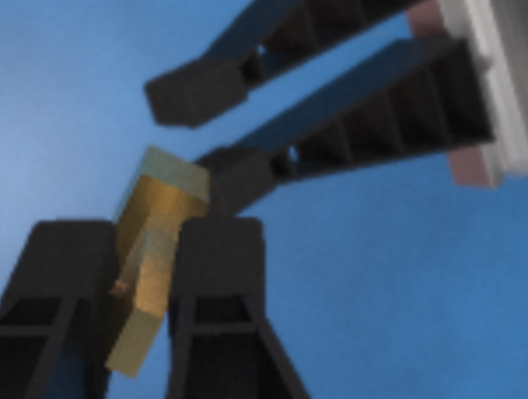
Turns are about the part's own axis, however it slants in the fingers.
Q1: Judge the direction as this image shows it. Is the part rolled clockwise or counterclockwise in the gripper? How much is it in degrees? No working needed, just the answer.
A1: Clockwise, 27°
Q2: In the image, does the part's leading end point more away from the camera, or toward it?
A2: Away
